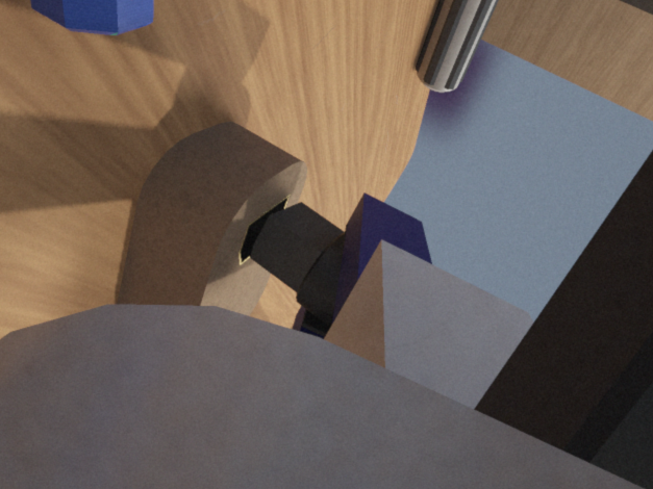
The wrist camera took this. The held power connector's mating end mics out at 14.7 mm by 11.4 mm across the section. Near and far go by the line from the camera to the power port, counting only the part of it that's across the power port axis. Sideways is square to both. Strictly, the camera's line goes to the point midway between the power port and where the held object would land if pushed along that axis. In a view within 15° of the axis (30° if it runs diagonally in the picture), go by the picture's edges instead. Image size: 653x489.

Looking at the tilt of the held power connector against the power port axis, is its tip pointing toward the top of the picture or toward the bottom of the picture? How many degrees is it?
4 deg up

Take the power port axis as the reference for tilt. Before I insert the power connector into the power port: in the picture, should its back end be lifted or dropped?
Lifted

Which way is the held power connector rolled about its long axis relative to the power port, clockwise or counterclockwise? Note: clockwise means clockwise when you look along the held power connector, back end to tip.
clockwise

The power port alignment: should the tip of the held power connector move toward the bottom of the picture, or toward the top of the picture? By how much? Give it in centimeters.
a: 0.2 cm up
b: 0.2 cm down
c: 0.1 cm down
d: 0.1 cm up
b

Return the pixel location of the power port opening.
x=262, y=231

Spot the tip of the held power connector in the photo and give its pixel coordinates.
x=273, y=229

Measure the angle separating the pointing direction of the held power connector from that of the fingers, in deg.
72

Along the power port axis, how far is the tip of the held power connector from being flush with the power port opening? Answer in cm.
0.2 cm

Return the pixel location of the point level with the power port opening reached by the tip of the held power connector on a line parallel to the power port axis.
x=266, y=224

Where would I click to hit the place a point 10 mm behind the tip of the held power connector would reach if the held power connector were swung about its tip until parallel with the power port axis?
x=312, y=253
